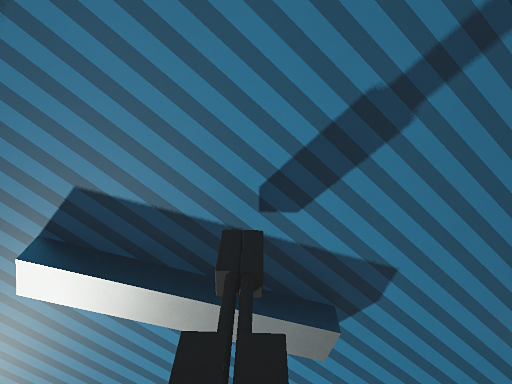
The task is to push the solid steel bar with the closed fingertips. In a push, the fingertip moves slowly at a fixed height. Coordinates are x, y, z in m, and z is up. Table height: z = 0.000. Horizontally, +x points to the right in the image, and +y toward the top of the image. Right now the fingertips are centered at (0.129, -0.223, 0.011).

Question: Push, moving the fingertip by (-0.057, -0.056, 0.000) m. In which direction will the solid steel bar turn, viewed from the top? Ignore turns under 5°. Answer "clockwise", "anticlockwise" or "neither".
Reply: anticlockwise
